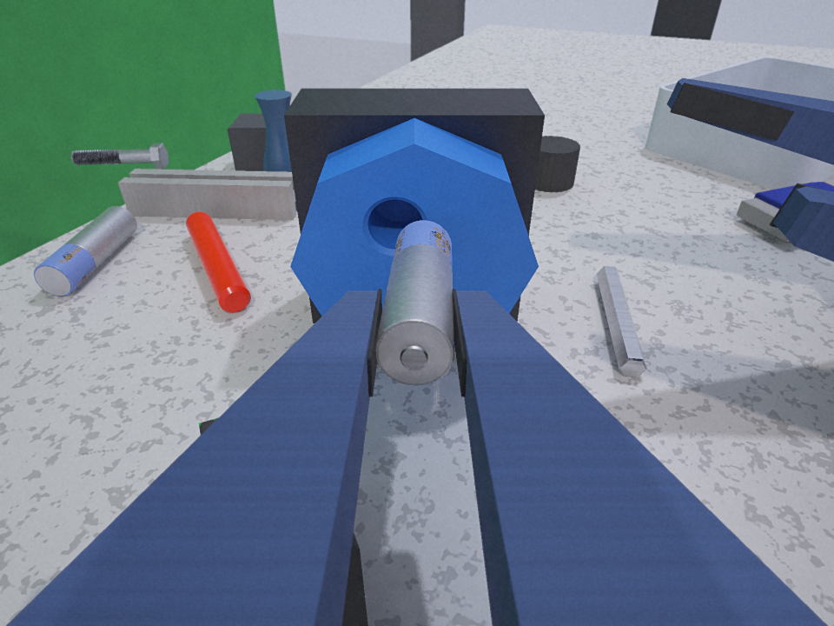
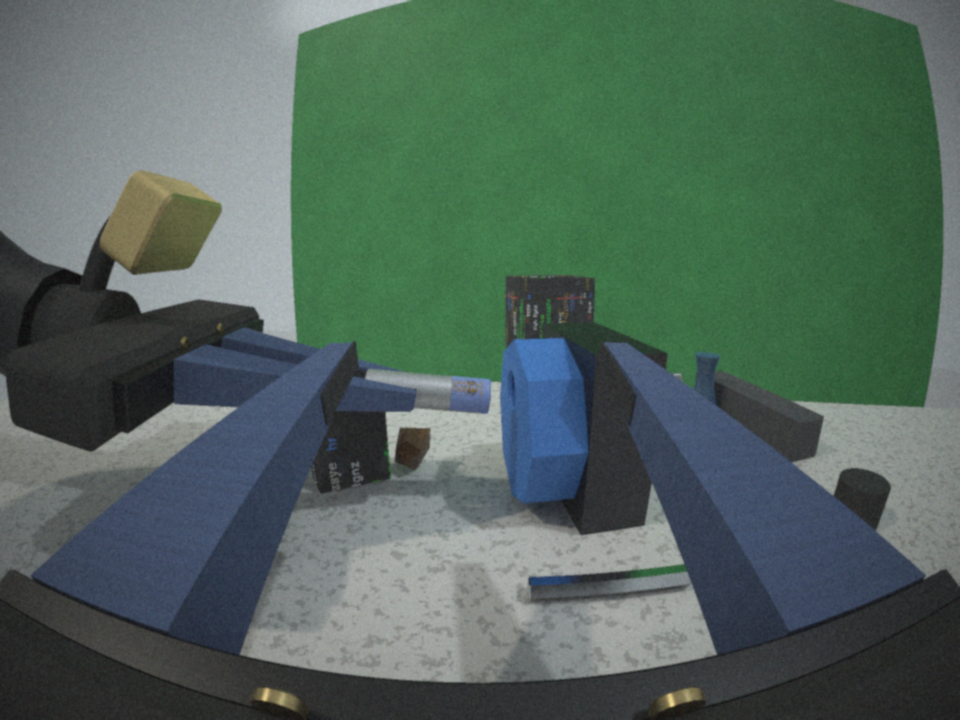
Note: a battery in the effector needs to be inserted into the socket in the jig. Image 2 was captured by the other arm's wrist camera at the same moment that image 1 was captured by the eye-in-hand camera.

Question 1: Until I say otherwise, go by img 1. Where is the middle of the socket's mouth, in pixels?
[395, 227]
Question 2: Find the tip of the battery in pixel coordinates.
[423, 246]
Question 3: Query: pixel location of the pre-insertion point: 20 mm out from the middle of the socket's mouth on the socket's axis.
[392, 265]
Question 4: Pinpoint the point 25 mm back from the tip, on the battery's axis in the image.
[419, 290]
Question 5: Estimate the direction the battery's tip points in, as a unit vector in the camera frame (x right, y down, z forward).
[0.05, -0.49, 0.87]
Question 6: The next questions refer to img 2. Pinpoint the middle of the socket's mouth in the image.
[511, 390]
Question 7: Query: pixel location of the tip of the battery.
[489, 396]
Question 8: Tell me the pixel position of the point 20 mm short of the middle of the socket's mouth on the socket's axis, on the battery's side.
[464, 392]
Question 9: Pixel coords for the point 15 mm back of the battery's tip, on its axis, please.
[452, 393]
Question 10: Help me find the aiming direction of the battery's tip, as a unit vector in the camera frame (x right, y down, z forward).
[0.99, 0.09, 0.09]
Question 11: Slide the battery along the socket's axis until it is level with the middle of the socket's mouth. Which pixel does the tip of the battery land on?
[514, 395]
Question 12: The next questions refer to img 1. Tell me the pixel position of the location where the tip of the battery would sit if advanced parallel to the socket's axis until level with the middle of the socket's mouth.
[423, 226]
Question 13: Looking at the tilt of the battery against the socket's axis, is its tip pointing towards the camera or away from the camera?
away
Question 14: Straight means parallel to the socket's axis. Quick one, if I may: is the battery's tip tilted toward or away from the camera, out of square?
Away
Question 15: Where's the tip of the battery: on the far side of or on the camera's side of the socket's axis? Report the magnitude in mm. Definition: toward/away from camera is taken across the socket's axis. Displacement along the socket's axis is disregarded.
0.4 mm to the camera's side
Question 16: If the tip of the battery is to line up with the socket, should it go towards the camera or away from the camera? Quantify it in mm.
0.4 mm away
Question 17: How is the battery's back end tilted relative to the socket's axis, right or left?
left
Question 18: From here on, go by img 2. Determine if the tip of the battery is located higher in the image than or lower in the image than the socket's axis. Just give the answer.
lower
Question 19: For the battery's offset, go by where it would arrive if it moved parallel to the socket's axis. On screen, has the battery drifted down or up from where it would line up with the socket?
Down
